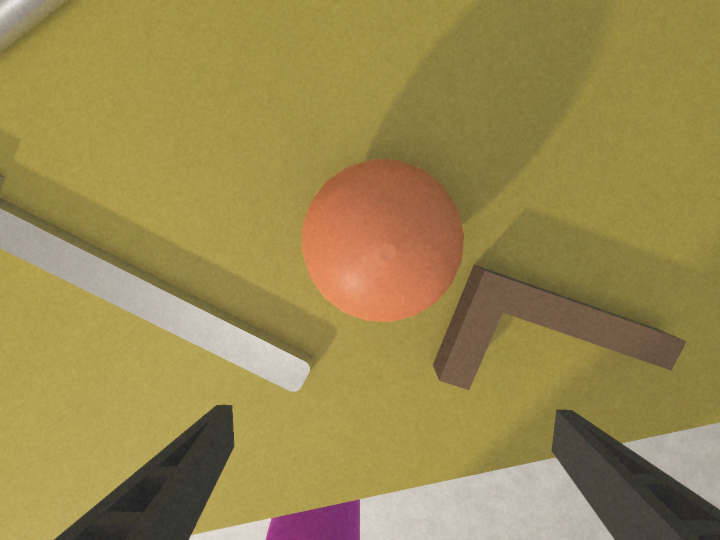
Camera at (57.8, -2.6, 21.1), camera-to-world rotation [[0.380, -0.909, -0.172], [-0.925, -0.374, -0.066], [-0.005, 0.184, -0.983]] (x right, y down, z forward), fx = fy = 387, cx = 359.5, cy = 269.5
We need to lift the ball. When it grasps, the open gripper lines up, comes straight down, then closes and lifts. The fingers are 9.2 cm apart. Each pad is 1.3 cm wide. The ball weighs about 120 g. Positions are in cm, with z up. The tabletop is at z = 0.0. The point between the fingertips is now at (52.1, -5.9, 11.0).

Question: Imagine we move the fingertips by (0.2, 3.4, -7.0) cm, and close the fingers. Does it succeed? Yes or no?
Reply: No

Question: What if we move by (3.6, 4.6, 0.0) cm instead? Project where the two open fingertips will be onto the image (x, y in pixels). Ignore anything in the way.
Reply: (111, 251) and (460, 256)

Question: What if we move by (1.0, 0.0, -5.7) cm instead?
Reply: (284, 329) and (499, 332)

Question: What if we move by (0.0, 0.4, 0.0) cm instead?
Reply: (221, 421) and (542, 426)

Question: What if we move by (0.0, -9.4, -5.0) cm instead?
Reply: (479, 435) and (693, 438)

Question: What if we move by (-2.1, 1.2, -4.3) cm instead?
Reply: (221, 397) and (449, 401)

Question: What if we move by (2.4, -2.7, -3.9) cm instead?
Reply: (355, 338) and (598, 342)

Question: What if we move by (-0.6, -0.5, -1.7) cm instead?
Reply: (256, 417) and (532, 421)

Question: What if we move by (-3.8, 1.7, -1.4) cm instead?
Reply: (162, 478) and (435, 482)
